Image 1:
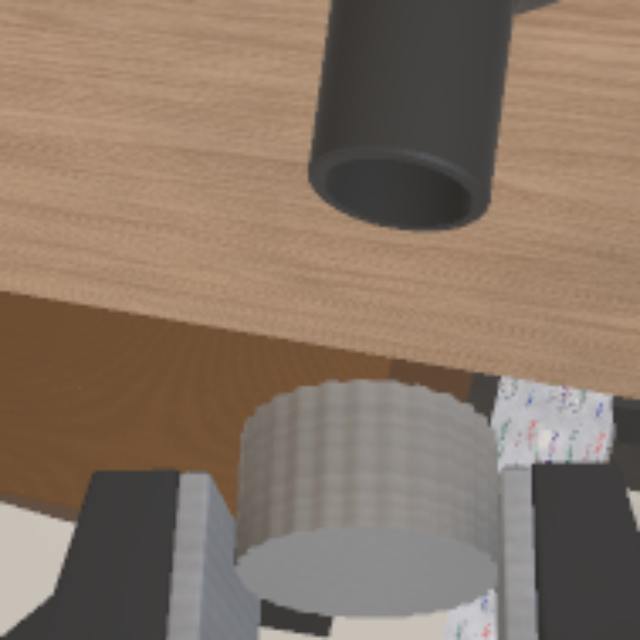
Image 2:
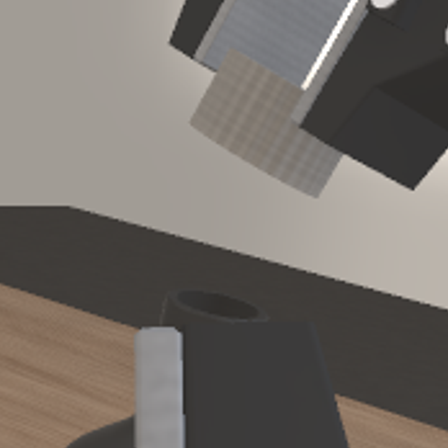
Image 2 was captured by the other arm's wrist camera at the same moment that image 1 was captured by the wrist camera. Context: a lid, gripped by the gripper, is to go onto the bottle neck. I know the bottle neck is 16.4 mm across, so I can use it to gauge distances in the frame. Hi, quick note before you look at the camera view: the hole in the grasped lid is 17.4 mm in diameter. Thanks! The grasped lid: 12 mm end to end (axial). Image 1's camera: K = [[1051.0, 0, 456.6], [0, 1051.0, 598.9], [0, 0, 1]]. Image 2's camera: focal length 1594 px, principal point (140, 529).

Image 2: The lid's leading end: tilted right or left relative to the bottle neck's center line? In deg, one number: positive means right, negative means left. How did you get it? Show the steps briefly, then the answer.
Leading end at (253, 160)
10 mm back along its center line: (287, 99)
If it were straight, that would be at (269, 92)
The difference has a component of 20.0 px right
At about 6.78 px/mm, that's 20.0 / 6.78 = 2.9 mm
Its rear end leans asin(2.9 / 10) = 17° that way, so its leading end points left
Answer: -17
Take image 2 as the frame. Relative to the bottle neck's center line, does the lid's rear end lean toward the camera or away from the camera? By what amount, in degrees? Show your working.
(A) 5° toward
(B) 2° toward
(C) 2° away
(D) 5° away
If it were straight, the lid would be seen about 81° from end-on
It's seen about 86° from end-on
Its rear end leans 86 - 81 = 5° away from the camera, so its leading end points toward the camera
Answer: D
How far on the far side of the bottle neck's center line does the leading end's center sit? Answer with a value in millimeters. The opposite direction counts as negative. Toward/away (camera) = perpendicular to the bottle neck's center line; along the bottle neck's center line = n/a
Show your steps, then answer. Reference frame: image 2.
Image 2: leading end at (253, 160), bottle neck at (217, 304)
Image 1: leading end at (370, 445), bottle neck at (398, 194)
Let g be the gap along the axis, d the offset away from image 2's camera, and s the offset to the right in image 2
s ≈ 0.4 mm
In image 2 it looks 22.0 mm out along the axis: 0.97 g + 0.24 d = 22.0
In image 1 it looks 0.4 mm across the axis (right is positive): -0.82 d + 0.57 s = 0.4
Solving: g = 22.7 mm, d = -0.2 mm
Answer: -0.2
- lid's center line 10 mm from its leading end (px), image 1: (369, 551)
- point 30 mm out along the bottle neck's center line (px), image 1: (355, 526)
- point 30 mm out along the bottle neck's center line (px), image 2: (262, 110)
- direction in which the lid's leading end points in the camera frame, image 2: [-0.49, 0.82, 0.29]
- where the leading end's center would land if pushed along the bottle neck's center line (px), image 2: (220, 305)
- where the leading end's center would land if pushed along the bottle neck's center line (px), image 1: (403, 194)
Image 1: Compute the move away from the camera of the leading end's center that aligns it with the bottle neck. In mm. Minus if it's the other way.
0.2
